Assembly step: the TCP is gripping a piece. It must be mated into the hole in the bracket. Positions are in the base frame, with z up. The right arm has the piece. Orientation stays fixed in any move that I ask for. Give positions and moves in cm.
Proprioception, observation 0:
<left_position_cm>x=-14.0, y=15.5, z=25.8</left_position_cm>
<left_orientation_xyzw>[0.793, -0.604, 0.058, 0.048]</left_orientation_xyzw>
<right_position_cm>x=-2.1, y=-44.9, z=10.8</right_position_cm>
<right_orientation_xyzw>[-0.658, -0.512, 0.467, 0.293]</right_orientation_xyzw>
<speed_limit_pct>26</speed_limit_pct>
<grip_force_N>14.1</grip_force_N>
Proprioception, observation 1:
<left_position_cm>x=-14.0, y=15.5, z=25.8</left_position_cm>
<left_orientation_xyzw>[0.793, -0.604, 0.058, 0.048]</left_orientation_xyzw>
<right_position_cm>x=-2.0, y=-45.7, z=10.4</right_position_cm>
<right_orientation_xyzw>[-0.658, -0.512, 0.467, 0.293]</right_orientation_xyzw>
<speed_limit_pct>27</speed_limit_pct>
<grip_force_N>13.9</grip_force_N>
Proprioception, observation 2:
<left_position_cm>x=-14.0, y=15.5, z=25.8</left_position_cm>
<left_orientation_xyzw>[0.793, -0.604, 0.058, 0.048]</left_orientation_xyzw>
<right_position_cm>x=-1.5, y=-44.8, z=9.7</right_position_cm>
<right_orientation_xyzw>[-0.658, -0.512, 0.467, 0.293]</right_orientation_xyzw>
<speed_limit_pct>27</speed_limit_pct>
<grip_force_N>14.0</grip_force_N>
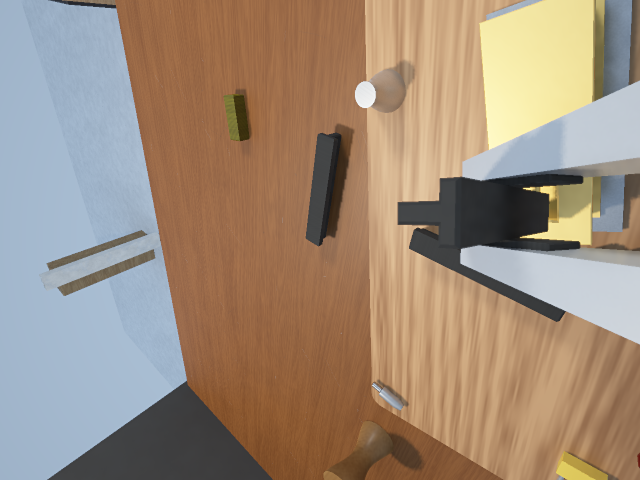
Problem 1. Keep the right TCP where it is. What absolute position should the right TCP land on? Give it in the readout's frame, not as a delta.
x=-1.5, y=-44.8, z=9.7

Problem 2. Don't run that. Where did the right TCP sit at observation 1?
x=-2.0, y=-45.7, z=10.4
